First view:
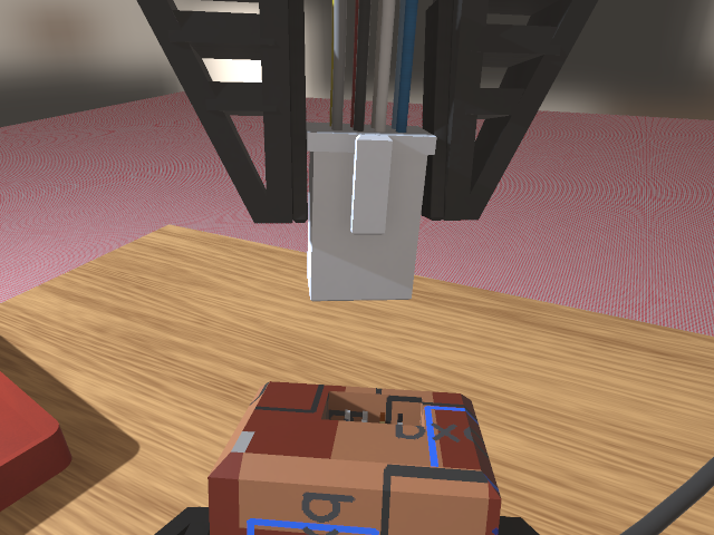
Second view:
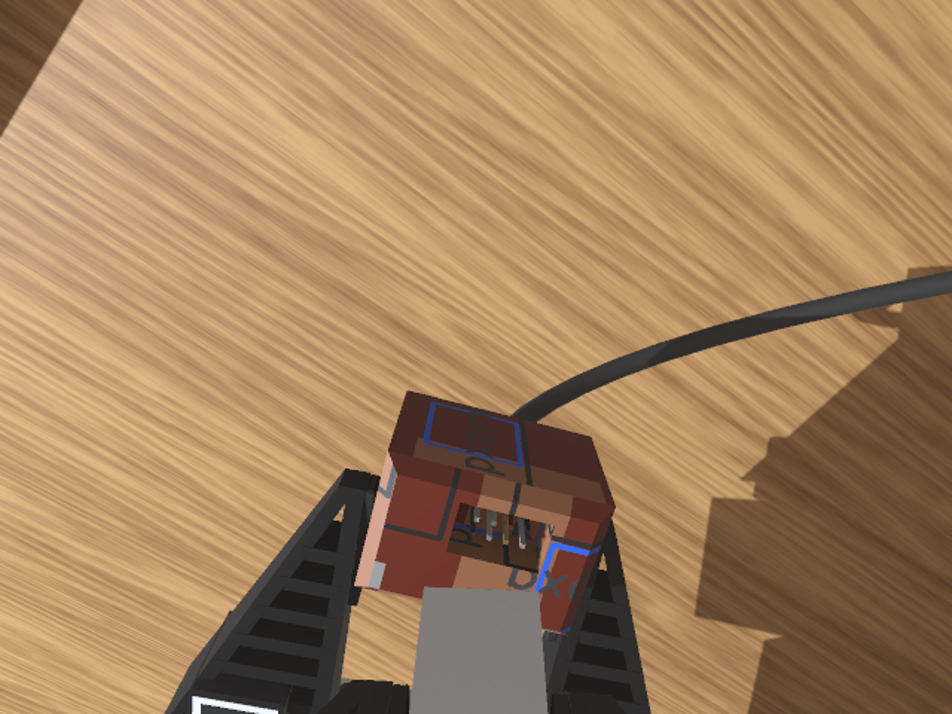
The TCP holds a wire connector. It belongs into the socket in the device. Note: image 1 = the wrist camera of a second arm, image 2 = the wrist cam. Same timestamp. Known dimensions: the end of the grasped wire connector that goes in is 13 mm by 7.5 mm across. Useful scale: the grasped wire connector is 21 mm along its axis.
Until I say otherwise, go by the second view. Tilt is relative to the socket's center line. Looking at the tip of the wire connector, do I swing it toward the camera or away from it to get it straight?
Away

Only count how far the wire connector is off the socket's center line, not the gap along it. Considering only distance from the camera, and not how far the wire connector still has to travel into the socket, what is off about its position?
It is too close to the camera

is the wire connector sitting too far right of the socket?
no

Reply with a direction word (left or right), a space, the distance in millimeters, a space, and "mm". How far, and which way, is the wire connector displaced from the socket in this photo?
left 3 mm

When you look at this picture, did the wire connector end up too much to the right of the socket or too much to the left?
left

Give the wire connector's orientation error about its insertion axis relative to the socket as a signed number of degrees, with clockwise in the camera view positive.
-13°

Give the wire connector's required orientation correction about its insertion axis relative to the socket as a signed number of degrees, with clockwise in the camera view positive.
13°
